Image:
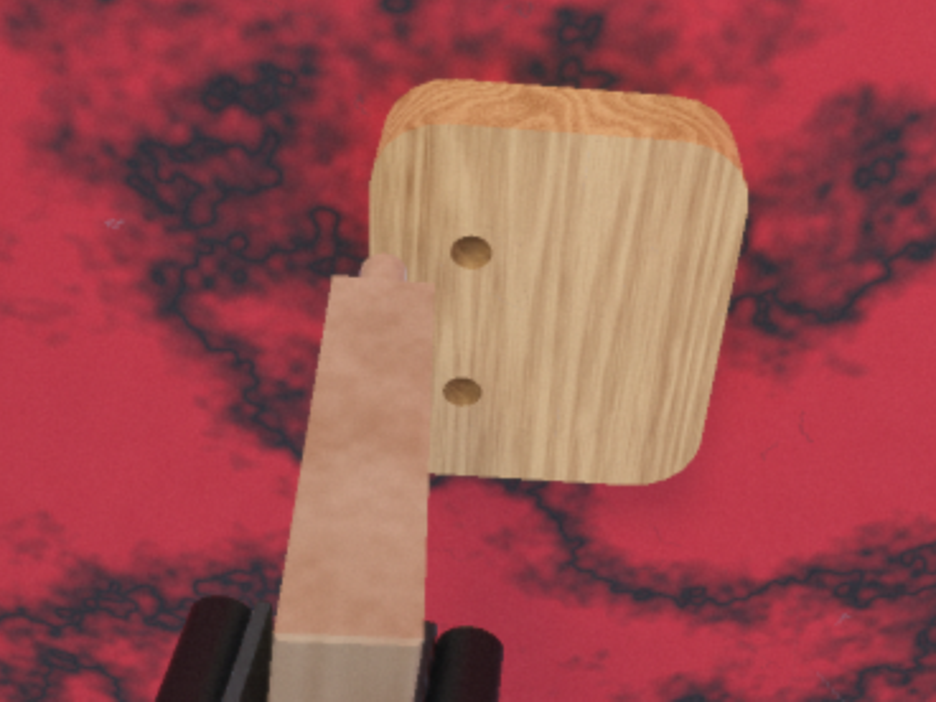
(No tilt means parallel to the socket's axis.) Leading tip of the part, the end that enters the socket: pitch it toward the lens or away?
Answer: Toward the lens
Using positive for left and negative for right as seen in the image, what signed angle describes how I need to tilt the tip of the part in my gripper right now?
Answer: -4°
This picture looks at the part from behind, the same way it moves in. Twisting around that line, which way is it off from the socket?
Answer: Clockwise.
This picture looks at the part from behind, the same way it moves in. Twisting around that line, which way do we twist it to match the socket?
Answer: Counterclockwise.
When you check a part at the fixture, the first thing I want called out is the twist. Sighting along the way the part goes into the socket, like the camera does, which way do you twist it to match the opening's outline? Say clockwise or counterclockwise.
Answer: counterclockwise
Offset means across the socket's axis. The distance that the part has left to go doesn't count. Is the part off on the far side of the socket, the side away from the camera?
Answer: No
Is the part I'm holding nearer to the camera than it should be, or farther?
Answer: It's nearer than it should be.
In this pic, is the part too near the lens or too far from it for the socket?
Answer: Too near
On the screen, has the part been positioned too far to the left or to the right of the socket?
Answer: It has been positioned too far to the left.
